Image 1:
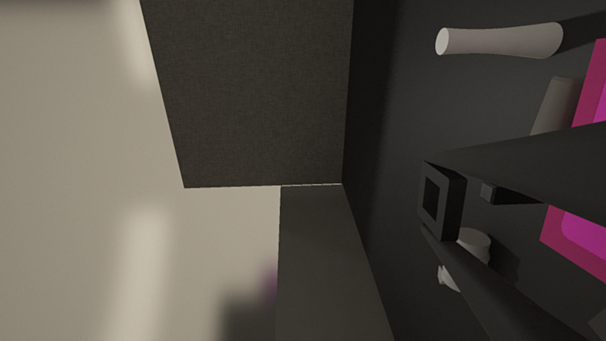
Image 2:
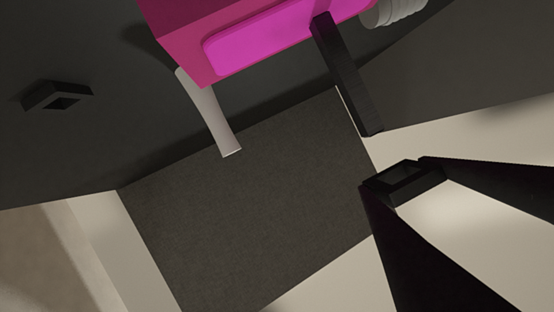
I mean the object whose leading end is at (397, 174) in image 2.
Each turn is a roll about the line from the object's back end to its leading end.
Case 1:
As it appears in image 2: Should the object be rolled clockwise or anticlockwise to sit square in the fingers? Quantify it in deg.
clockwise, 8.3°
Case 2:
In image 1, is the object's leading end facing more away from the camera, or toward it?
away
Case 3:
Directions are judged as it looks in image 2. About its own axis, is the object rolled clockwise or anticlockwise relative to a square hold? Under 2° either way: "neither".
anticlockwise
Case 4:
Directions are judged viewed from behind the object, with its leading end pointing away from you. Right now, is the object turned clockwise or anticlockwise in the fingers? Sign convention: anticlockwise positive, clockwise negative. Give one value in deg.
-8.3
